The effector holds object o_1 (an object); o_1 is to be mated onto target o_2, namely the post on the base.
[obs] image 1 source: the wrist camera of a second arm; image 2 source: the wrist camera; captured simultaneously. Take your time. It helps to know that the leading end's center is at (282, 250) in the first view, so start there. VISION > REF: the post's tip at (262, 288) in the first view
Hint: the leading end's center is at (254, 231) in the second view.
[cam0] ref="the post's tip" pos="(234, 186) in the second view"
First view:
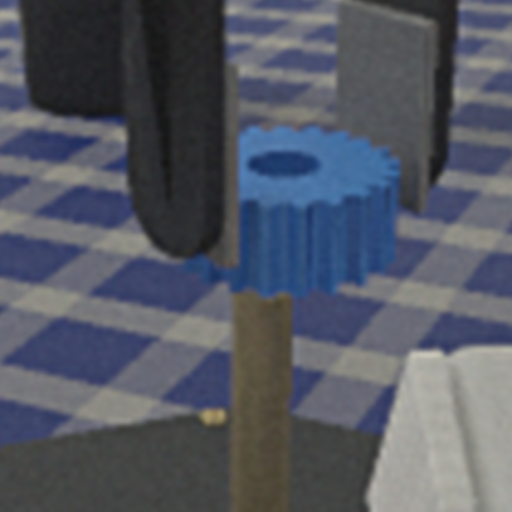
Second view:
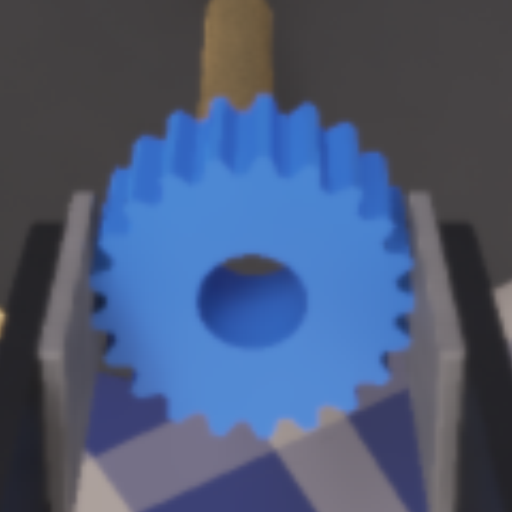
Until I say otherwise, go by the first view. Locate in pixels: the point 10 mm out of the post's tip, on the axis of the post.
(262, 227)
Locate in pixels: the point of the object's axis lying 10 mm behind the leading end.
(283, 187)
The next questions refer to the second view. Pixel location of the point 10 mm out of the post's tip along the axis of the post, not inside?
(233, 231)
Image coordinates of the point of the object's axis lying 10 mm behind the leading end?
(252, 282)
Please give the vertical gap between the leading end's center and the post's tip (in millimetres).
6
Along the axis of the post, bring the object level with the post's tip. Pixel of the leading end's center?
(254, 202)
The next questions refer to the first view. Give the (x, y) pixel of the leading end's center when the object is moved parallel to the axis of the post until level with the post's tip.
(282, 289)
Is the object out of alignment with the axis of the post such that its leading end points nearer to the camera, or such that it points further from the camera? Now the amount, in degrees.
1 degree further
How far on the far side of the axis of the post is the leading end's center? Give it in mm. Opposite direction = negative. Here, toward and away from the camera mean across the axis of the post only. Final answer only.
0
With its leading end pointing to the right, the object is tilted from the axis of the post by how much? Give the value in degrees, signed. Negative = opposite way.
0
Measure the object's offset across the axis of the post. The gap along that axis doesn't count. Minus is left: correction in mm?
-3 mm
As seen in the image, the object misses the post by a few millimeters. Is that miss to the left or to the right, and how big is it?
To the right, 3 mm
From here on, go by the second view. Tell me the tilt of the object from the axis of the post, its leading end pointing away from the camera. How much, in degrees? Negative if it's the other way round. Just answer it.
-1
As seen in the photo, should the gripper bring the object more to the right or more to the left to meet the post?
It should bring it more to the left.
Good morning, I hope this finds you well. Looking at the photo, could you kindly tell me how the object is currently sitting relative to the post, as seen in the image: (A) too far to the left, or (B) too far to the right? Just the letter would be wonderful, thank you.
B
